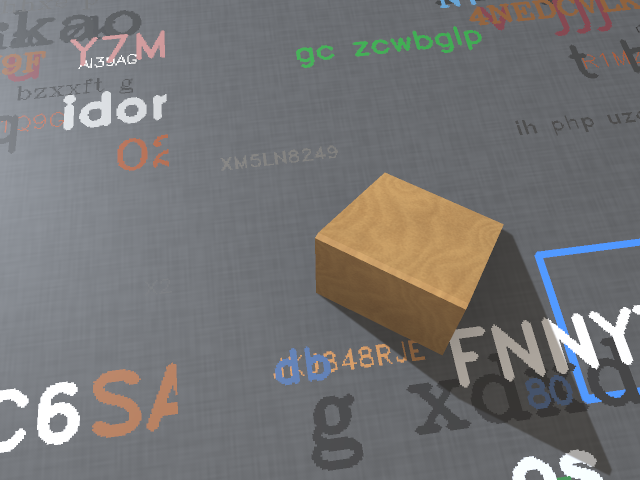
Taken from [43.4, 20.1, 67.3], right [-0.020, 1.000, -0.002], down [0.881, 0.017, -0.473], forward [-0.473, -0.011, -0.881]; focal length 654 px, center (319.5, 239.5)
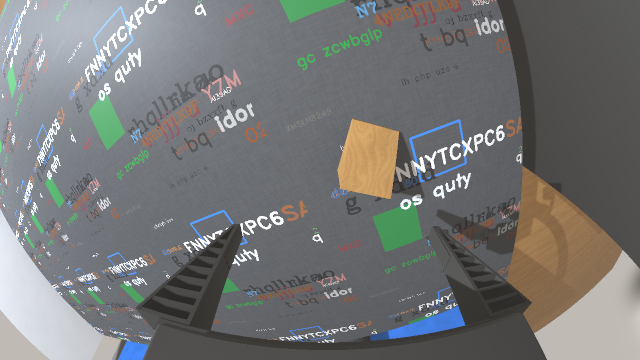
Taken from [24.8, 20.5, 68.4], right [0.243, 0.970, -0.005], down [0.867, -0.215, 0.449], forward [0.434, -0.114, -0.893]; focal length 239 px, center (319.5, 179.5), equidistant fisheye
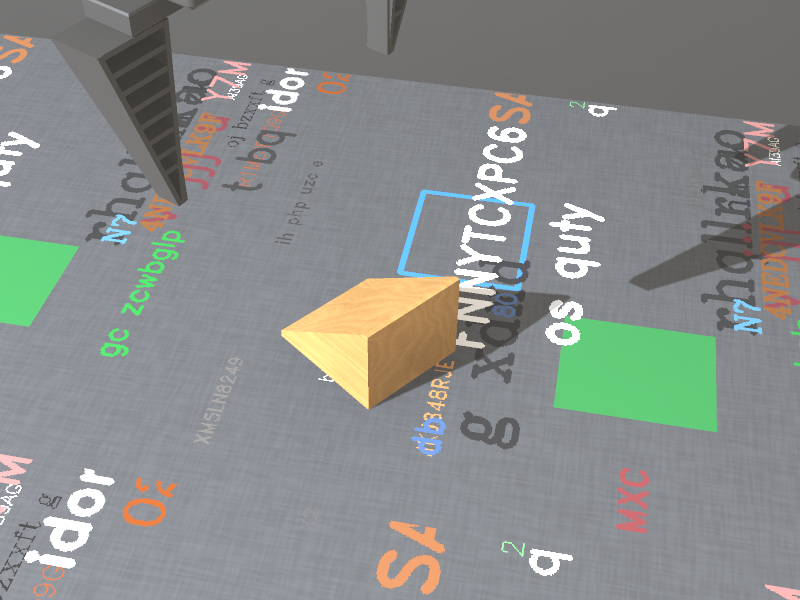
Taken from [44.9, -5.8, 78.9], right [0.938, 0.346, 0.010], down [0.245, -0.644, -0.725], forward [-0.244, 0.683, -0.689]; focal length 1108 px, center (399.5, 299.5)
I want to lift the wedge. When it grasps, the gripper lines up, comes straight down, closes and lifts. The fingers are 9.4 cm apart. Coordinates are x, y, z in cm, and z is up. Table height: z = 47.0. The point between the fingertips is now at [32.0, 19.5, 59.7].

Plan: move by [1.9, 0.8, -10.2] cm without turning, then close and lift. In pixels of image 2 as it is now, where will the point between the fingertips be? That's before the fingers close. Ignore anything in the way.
[344, 174]

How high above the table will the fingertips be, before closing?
2.5 cm

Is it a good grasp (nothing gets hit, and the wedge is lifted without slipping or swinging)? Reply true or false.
true

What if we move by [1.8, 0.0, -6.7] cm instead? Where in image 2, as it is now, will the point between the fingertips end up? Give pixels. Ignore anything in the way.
[338, 194]

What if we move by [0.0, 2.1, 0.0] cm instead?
[382, 224]
